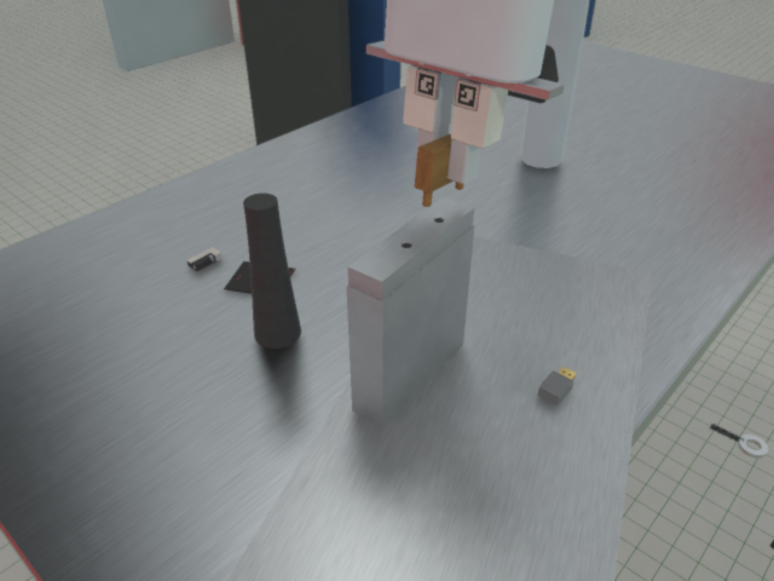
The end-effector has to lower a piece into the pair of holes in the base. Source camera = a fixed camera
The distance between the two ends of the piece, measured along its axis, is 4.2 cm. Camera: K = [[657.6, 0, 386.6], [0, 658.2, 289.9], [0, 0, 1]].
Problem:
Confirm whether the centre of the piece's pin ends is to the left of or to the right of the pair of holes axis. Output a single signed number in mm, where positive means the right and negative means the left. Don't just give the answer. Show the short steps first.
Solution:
Leading end at (443, 196), pair of holes at (423, 232)
Gap along the axis ≈ 19.8 mm
Pushed straight in, it lands at (441, 221)
Its miss has a component of 18.1 px to the right
Scale that way ≈ 1.42 px/mm
Offset = 18.1 / 1.42 = 12.7 mm
Answer: 12.7
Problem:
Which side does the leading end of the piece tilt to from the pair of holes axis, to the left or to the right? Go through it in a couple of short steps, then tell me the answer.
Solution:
Leading end at (443, 196)
30 mm back along its center line: (448, 155)
If it were straight, that would be at (445, 157)
The difference has a component of 2.7 px to the right
At about 1.49 px/mm, that's 2.7 / 1.49 = 1.8 mm
Its top leans asin(1.8 / 30) = 3° that way, so its leading end points to the left
Answer: Left
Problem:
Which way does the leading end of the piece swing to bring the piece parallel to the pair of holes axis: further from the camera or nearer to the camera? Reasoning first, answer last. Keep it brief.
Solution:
If it were straight, the piece would be seen about 61° from end-on
It's seen about 66° from end-on
Its top leans 66 - 61 = 5° further from the camera, so its leading end points nearer to the camera
Answer: Further
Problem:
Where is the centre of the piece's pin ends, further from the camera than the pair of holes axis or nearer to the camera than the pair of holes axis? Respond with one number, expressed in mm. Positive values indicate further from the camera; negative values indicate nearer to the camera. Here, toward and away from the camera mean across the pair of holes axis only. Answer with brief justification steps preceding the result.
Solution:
Leading end at (443, 196), pair of holes at (423, 232)
Gap along the axis ≈ 19.8 mm
Pushed straight in, it lands at (441, 221)
Its miss has a component of 11.7 px further from the camera
Scale that way ≈ 0.74 px/mm
Offset = 11.7 / 0.74 = 15.8 mm
Answer: 15.8
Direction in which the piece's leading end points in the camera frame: [-0.07, 0.84, 0.54]
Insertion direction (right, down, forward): [0.00, 0.80, 0.61]
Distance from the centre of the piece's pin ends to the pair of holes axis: 20.3 mm
